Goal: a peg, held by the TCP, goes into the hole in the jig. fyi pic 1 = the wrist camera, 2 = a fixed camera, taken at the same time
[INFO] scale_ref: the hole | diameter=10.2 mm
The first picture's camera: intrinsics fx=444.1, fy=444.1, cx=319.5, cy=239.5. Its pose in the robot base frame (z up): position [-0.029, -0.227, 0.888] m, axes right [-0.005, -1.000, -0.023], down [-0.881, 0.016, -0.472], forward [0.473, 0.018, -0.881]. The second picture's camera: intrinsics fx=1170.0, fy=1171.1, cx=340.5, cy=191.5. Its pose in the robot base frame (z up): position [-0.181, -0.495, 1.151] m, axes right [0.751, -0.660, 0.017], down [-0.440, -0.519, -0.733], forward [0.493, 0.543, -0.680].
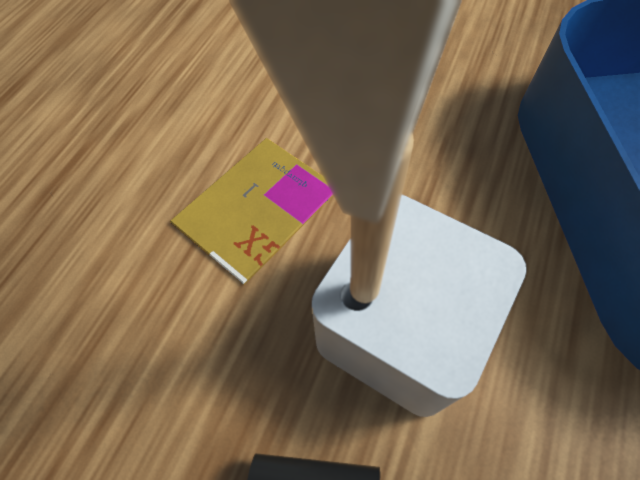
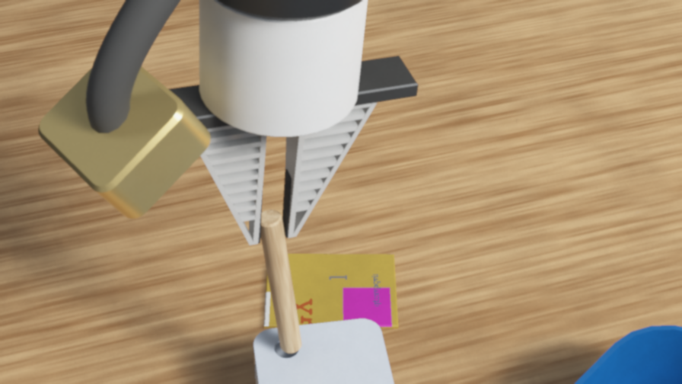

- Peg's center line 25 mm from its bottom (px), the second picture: (285, 308)
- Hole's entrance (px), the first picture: (356, 295)
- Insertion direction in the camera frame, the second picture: [-0.02, 0.73, 0.68]
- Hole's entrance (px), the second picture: (286, 348)
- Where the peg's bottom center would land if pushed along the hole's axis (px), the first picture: (364, 293)
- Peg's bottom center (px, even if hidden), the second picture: (291, 345)

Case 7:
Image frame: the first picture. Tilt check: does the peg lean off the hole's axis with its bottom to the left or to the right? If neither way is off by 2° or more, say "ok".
ok

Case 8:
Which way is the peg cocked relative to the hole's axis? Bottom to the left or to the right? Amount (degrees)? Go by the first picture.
Right, 1°
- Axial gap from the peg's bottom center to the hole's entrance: 3.7 mm

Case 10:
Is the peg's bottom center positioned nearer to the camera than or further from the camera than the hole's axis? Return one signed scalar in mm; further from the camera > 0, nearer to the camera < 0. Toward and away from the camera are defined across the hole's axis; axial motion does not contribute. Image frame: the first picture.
1.2
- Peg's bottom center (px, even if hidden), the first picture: (364, 289)
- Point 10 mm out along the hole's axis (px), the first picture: (358, 283)
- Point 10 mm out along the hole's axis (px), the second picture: (286, 333)
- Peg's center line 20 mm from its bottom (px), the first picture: (367, 268)
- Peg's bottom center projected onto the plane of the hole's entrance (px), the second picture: (291, 351)

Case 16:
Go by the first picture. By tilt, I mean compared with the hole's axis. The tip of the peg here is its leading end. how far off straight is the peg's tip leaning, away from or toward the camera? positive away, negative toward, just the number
+6°

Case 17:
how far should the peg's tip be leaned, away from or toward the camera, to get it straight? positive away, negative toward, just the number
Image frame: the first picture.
-6°

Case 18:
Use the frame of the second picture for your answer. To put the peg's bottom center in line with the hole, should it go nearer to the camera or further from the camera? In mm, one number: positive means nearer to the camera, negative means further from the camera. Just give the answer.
-1.4

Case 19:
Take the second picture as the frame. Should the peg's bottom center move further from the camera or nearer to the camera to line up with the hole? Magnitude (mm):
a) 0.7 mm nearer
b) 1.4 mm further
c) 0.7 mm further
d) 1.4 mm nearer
b

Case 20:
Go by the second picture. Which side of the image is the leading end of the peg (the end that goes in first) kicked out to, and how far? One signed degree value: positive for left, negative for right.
-5°

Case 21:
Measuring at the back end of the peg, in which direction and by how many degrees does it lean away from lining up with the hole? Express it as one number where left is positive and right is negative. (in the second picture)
+5°
